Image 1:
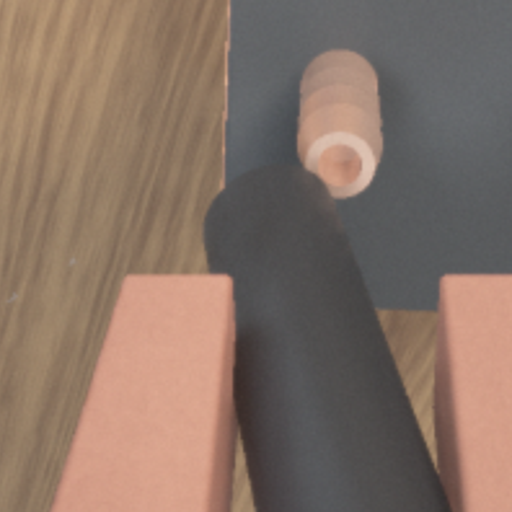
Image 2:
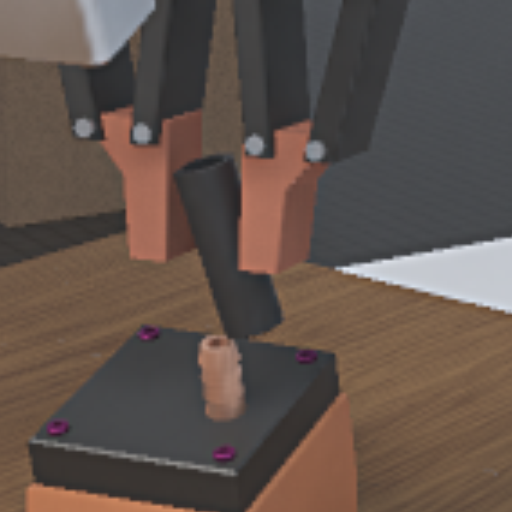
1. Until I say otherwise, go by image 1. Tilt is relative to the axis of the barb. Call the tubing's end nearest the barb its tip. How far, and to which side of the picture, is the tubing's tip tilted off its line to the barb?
15° to the left

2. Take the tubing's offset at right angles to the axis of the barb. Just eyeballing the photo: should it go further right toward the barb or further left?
It should go further right.

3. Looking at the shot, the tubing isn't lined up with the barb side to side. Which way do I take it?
Right

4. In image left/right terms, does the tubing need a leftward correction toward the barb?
No

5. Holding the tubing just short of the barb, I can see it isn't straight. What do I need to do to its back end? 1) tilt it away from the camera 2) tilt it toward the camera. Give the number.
2

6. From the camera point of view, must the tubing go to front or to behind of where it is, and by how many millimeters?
To front, 5.8 mm

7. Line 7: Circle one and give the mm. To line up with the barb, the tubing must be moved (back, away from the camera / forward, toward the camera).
Forward, toward the camera, 5.8 mm
